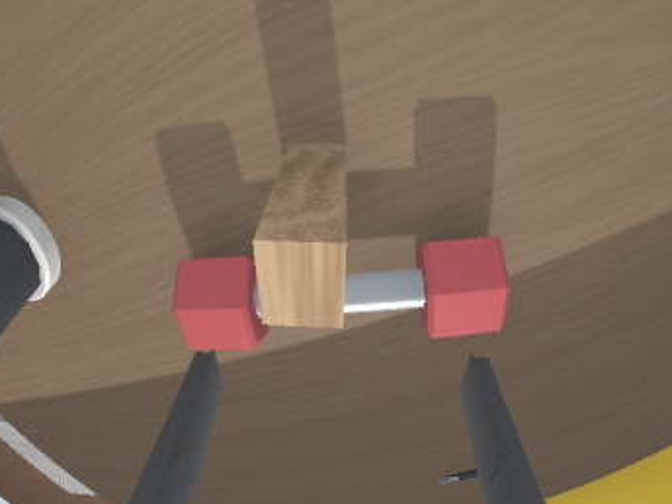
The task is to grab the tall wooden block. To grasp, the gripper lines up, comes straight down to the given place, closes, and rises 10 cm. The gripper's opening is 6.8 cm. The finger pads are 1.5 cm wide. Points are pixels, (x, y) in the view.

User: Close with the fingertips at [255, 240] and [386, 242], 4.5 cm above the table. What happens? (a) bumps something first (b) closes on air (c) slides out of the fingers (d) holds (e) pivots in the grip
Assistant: d
